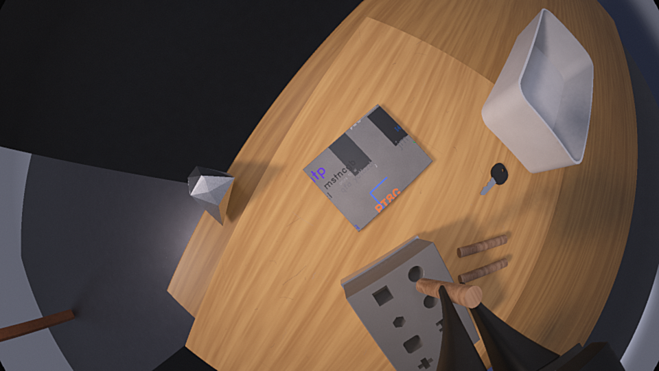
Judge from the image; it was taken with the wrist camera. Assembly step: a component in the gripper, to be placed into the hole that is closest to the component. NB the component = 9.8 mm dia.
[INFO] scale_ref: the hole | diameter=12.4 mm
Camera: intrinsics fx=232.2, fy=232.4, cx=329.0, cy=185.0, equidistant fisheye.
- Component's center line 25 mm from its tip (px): (440, 289)
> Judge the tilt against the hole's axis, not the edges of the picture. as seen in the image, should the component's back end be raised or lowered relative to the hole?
it should be lowered.
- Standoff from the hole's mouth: 19.8 mm
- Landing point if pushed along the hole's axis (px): (412, 277)
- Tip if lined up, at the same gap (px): (426, 281)
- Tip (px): (422, 285)
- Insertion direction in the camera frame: [0.00, 0.13, 0.99]
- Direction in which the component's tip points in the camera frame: [-0.02, 0.30, 0.95]
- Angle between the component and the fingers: 41 deg
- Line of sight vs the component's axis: 25 deg
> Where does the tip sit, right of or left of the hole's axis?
Left
